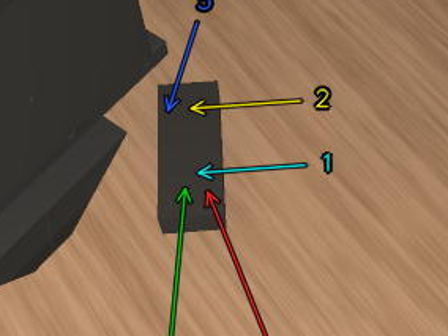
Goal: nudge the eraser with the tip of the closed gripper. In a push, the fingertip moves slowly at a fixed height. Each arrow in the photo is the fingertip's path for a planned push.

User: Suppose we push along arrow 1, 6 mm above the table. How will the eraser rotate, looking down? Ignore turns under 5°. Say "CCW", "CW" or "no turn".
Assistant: CW
